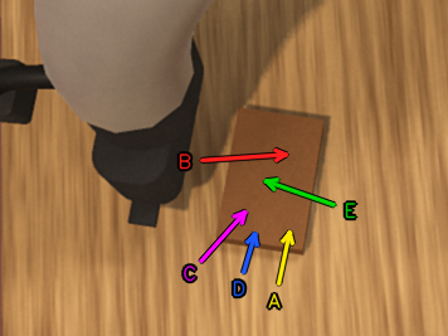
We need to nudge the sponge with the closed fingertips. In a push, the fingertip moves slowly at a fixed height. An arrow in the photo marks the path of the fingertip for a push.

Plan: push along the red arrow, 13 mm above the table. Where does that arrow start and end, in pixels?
From [202, 160] to [285, 154]

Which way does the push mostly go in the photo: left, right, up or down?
right

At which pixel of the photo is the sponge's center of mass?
[271, 181]

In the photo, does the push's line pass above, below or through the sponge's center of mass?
Above it

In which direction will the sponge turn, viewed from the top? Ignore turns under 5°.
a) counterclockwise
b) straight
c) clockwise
c
